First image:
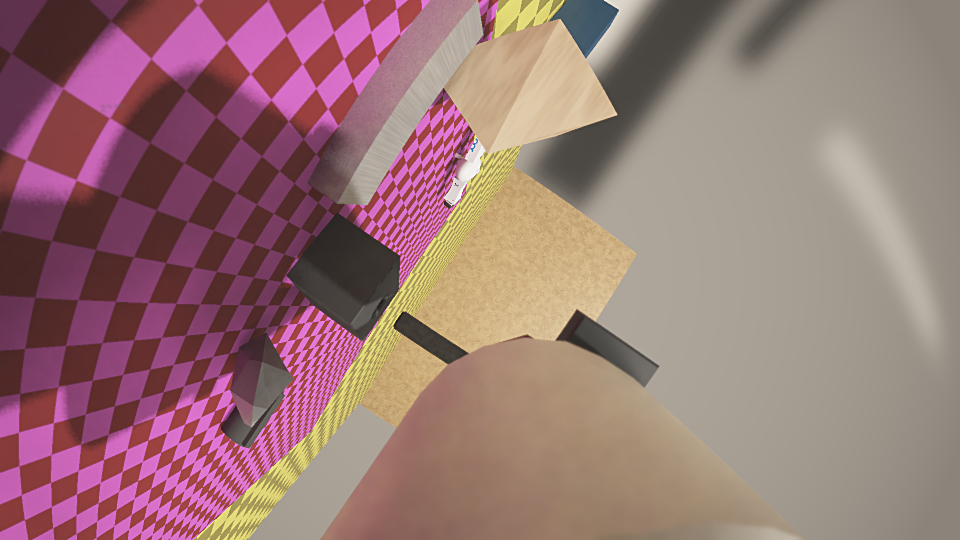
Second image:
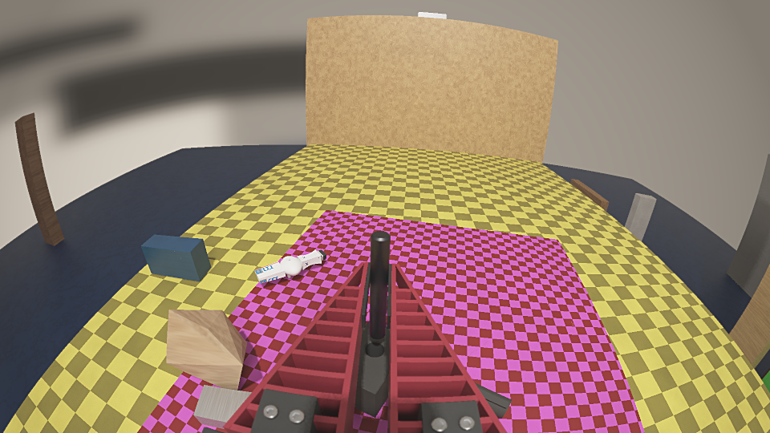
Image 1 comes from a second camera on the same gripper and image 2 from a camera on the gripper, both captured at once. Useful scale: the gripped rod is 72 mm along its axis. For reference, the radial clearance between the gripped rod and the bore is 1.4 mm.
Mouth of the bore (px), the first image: (380, 306)
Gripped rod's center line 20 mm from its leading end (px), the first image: (433, 342)
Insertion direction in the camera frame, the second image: [-0.05, 0.90, 0.44]
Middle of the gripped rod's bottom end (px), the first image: (397, 318)
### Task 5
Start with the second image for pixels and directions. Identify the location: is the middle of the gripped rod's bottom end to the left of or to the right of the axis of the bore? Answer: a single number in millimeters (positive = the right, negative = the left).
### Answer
1.5
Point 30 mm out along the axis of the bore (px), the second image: (375, 316)
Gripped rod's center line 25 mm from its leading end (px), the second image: (378, 306)
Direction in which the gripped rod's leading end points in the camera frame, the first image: [-0.83, -0.56, -0.06]
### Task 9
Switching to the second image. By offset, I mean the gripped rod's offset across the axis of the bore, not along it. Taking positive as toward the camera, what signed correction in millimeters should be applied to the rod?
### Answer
+4.0 mm
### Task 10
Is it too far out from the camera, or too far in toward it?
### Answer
Too far out from the camera, 4.0 mm.
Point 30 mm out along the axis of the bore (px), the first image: (434, 342)
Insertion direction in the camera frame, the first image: [-0.83, -0.55, -0.05]
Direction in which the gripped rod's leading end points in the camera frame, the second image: [-0.05, 0.90, 0.43]
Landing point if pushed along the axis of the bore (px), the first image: (381, 307)
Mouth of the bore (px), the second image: (374, 348)
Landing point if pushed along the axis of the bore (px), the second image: (377, 344)
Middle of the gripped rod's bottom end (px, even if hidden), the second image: (377, 334)
